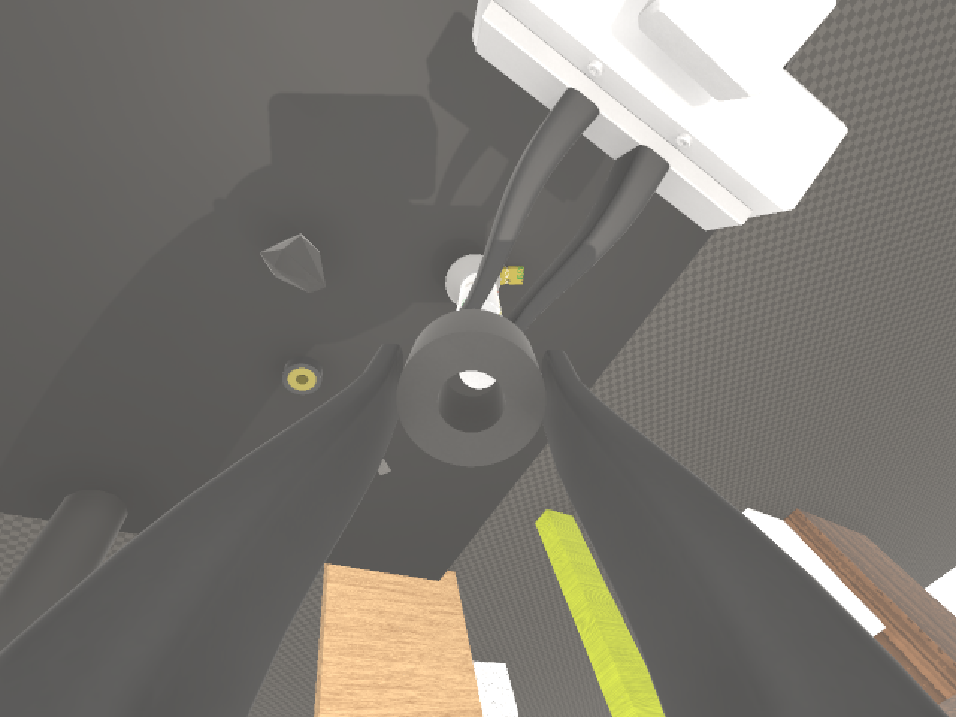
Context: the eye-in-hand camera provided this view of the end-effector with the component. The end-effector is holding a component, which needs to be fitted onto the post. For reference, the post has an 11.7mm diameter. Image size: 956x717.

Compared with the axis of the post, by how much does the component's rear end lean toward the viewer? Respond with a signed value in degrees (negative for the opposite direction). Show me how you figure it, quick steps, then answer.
If it were straight, the component would be seen about 22° from end-on
It's seen about 22° from end-on
Its rear end leans 22 - 22 = 0°
=> 0
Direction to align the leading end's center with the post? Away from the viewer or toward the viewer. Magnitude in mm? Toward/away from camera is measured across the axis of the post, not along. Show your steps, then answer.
Leading end at [472, 370], post at [479, 370]
Gap along the axis ≈ 18.2 mm
Pushed straight on, it lands at [473, 346]
Its miss has a component of 24.0 px toward the viewer
Scale that way ≈ 3.31 px/mm
Offset = 24.0 / 3.31 = 7.3 mm
=> Away, 7.3 mm
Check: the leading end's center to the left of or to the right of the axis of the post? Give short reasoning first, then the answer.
Leading end at [472, 370], post at [479, 370]
Gap along the axis ≈ 18.2 mm
Pushed straight on, it lands at [473, 346]
Its miss has a component of 6.4 px to the left
Scale that way ≈ 3.53 px/mm
Offset = 6.4 / 3.53 = 1.8 mm
=> Left
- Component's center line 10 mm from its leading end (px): [471, 387]
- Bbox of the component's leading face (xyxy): [409, 308, 535, 426]
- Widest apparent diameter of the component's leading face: 126 px
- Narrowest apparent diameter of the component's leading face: 117 px
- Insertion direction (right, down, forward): [0.00, -0.35, 0.94]
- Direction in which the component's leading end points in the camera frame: [0.00, -0.35, 0.94]
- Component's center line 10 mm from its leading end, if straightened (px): [471, 387]
